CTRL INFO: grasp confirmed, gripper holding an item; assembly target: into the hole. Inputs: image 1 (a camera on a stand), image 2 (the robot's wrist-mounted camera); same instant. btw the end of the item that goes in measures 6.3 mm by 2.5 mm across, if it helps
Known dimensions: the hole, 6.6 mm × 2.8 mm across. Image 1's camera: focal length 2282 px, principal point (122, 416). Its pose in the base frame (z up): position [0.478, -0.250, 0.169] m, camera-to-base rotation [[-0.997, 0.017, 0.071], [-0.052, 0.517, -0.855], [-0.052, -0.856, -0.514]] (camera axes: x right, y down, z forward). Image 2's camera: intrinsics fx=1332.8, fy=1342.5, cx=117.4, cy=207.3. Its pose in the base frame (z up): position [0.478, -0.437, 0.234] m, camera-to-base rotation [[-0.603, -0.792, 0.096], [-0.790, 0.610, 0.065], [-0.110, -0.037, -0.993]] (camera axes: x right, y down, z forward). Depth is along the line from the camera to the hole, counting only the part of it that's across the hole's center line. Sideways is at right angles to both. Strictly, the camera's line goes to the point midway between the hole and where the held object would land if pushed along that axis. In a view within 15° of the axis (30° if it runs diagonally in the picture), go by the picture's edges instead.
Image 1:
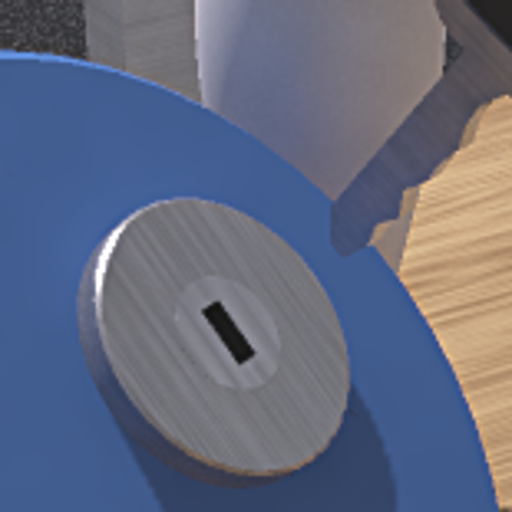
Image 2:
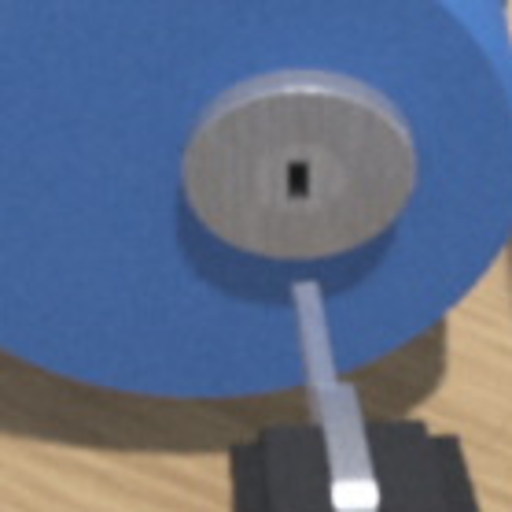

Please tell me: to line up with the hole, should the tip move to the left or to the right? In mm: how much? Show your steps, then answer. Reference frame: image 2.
Tip at (302, 289), hole at (297, 179)
Gap along the axis ≈ 19.2 mm
Pushed straight in, it lands at (297, 179)
Its miss has a component of 0.1 px to the right
Scale that way ≈ 7.79 px/mm
Offset = 0.1 / 7.79 = 0.0 mm
So: 0.0 mm
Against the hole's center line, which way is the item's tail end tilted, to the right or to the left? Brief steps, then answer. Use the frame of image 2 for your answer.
Tip at (302, 289)
30 mm back along its center line: (335, 471)
If it were straight, that would be at (311, 506)
The difference has a component of 24.8 px to the right
At about 9.93 px/mm, that's 24.8 / 9.93 = 2.5 mm
Its tail end leans asin(2.5 / 30) = 5° that way, so its tip points to the left
So: Right
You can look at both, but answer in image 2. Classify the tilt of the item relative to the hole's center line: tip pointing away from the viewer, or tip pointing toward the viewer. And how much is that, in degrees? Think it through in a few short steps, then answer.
Tip at (302, 289)
30 mm back along its center line: (335, 471)
If it were straight, that would be at (311, 506)
The difference has a component of 29.4 px toward the viewer
At about 5.68 px/mm, that's 29.4 / 5.68 = 5.2 mm
Its tail end leans asin(5.2 / 30) = 10° that way, so its tip points away from the viewer
So: 10 degrees away
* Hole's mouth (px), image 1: (228, 332)
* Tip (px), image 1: (344, 246)
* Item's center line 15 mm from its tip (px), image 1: (435, 143)
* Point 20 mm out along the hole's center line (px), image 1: (350, 243)
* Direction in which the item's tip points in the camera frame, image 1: [-0.46, 0.55, 0.70]
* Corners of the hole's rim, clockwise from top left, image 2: (286, 161), (309, 160), (308, 198), (286, 198)
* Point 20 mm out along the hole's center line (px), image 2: (302, 295)
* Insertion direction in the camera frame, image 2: [0.07, -0.70, 0.72]
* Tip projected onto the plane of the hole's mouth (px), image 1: (227, 331)
